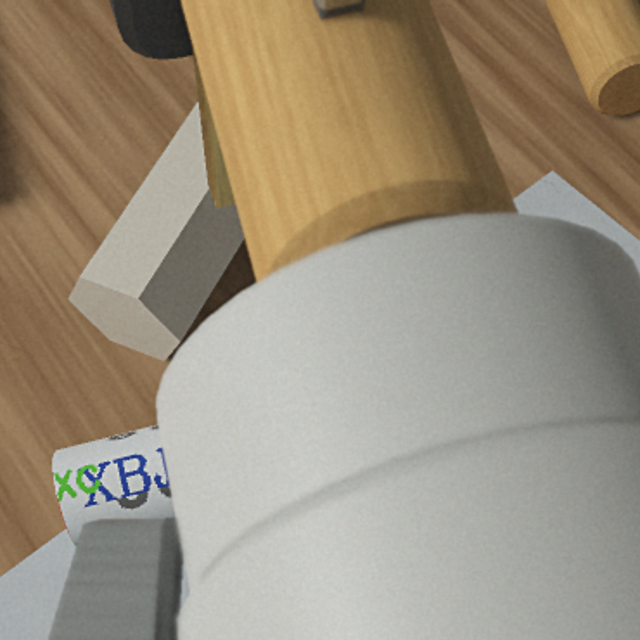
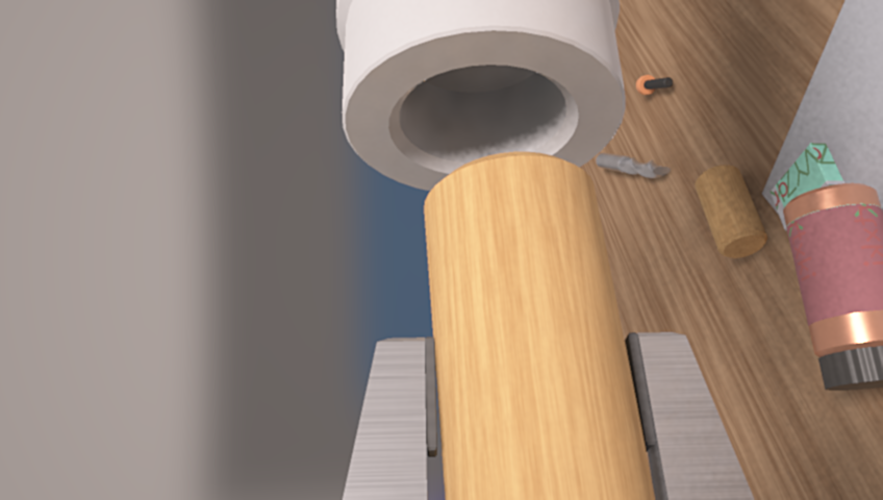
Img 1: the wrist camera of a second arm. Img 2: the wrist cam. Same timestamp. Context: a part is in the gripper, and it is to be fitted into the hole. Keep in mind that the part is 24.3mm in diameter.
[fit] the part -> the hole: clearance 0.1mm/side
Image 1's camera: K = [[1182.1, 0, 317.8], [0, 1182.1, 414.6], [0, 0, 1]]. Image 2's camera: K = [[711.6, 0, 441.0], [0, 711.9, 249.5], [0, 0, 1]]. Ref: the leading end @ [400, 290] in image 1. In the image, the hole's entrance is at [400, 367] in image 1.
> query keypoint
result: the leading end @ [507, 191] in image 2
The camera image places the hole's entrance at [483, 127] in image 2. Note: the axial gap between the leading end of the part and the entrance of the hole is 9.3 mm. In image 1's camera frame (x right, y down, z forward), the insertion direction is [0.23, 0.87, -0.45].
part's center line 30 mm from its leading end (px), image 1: [320, 57]
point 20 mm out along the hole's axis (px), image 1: [343, 180]
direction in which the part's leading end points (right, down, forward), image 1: [0.24, 0.84, -0.49]
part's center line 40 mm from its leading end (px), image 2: [545, 478]
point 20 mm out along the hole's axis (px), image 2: [490, 250]
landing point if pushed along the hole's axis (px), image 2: [503, 137]
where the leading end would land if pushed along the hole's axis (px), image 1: [428, 379]
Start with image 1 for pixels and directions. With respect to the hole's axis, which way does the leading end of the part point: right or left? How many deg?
right, 1°
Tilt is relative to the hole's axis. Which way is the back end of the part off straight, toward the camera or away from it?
Away from the camera, by 3°.
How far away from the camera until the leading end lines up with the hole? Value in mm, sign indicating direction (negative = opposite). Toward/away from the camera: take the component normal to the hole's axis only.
-3.7
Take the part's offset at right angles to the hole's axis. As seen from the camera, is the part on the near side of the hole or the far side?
far
